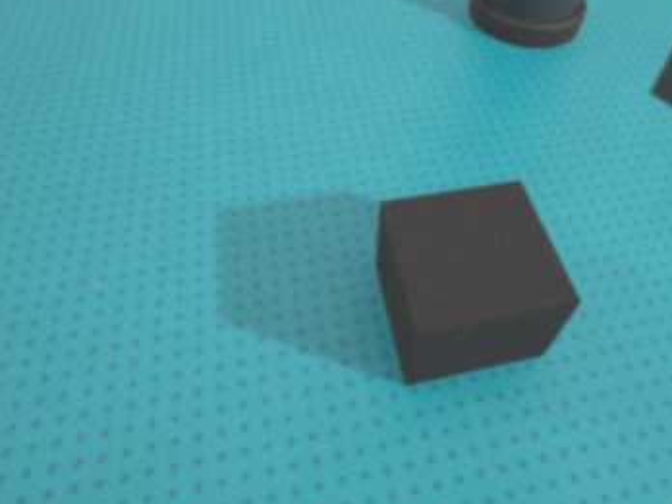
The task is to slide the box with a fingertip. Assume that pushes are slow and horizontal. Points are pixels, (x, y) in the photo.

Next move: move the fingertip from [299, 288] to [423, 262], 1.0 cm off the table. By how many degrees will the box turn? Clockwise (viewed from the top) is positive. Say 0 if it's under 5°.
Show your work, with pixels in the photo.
In the photo, it goes mostly right.
The center of mass is at [464, 280]. Projected to the push's height, it's at [458, 298].
The push's line passes above the center of mass.
Pushing right, above the center of mass, turns it clockwise.
Answer: 45
